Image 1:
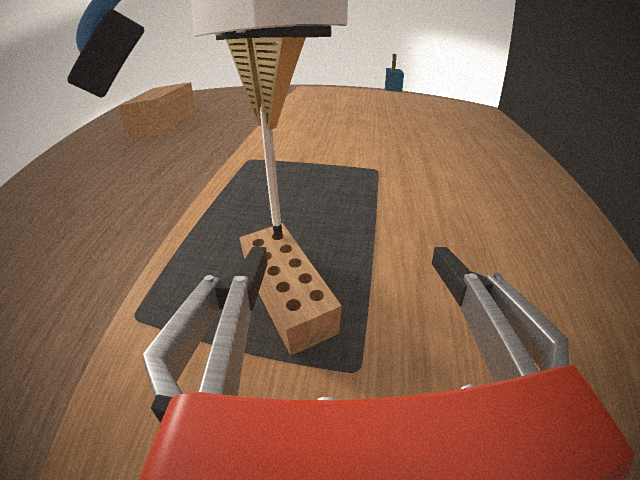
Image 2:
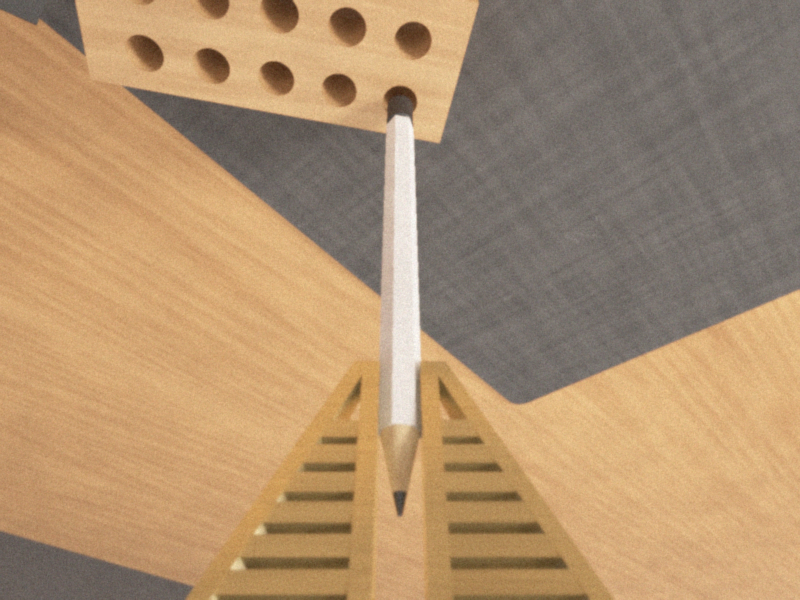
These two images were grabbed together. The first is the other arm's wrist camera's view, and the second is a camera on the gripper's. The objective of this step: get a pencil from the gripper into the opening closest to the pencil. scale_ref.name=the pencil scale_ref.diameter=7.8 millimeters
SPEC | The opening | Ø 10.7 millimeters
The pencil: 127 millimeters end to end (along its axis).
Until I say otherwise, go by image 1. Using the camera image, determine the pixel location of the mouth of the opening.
(277, 236)
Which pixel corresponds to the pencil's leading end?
(278, 234)
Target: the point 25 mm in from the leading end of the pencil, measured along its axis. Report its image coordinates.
(275, 212)
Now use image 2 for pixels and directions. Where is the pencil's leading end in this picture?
(399, 105)
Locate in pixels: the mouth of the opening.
(399, 102)
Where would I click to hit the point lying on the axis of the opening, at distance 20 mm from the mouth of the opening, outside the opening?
(399, 136)
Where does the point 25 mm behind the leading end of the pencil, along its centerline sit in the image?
(399, 149)
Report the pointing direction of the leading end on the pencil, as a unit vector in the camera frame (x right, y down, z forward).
[0.00, -0.72, 0.70]
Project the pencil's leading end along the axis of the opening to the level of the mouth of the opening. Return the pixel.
(399, 103)
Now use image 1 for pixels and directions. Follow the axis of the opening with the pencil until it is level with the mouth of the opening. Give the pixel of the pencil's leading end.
(278, 235)
